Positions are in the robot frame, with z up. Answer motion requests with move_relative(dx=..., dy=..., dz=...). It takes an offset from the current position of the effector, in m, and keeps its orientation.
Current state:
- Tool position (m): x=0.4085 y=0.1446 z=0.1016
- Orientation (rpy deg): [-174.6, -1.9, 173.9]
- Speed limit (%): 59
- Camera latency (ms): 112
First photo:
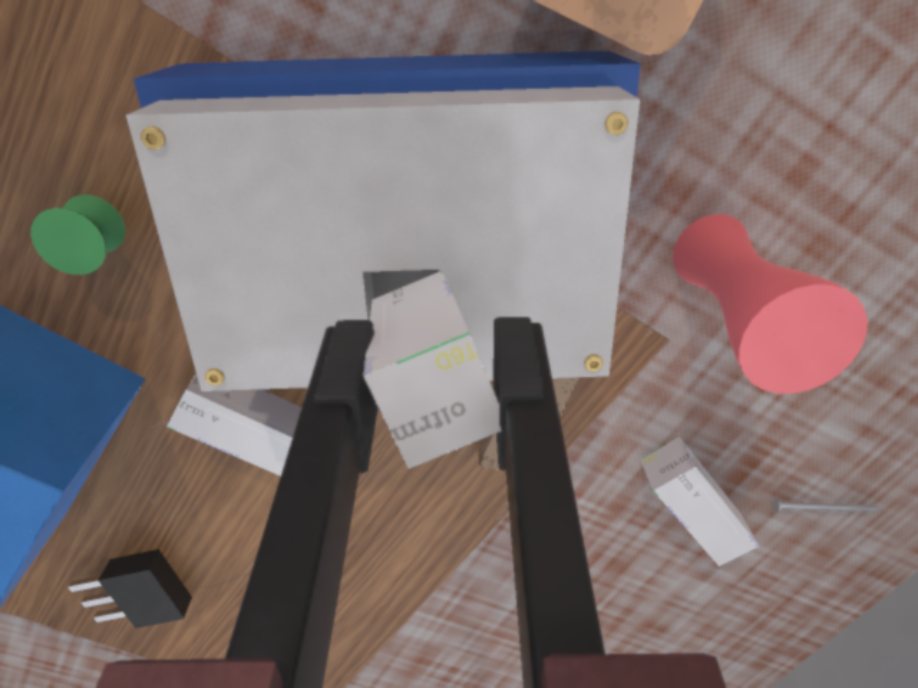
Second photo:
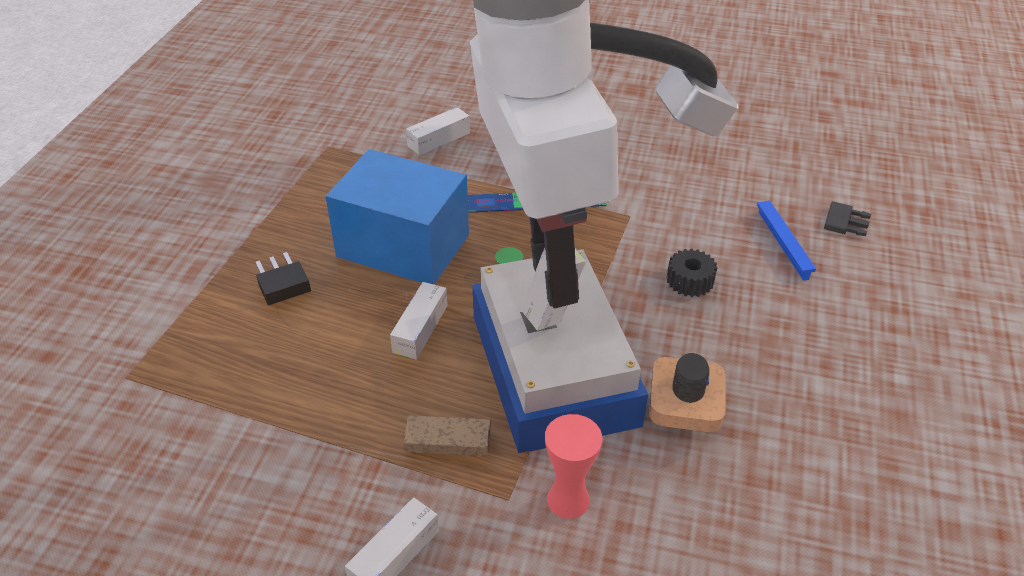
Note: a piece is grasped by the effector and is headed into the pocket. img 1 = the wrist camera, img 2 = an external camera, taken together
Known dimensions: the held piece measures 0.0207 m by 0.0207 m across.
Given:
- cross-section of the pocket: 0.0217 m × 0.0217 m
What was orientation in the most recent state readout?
[-174.6, -1.9, 173.9]
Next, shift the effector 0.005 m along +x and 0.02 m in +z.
move_relative(dx=0.0050, dy=0.0000, dz=0.0200)
